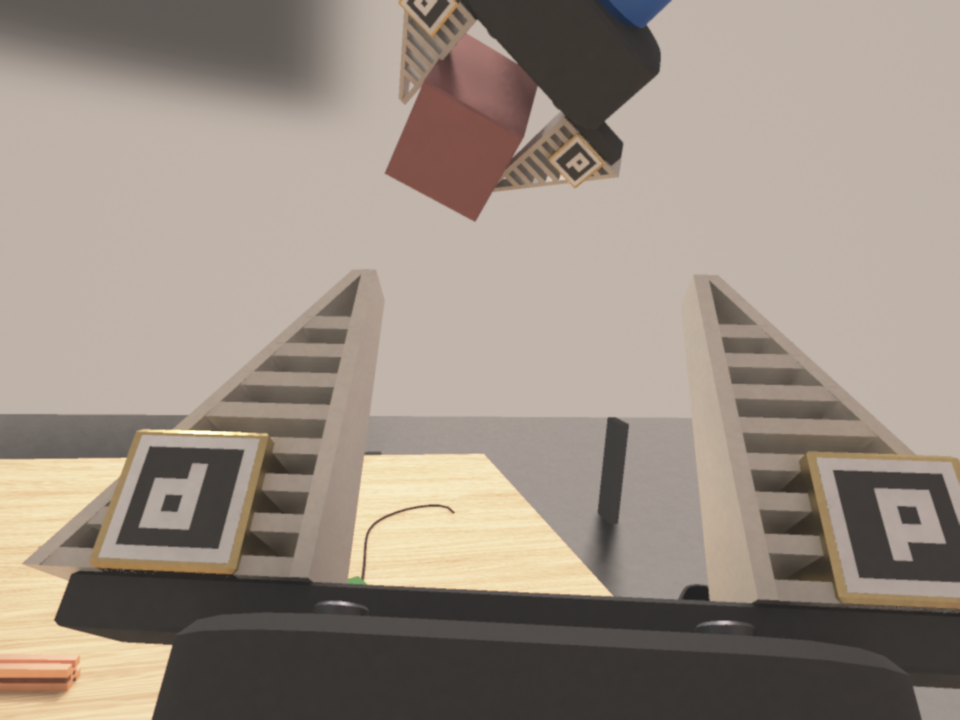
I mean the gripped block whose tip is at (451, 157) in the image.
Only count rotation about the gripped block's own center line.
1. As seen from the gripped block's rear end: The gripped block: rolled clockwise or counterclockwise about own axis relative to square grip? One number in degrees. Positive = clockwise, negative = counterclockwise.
16
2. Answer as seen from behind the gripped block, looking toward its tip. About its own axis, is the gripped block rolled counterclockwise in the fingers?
No
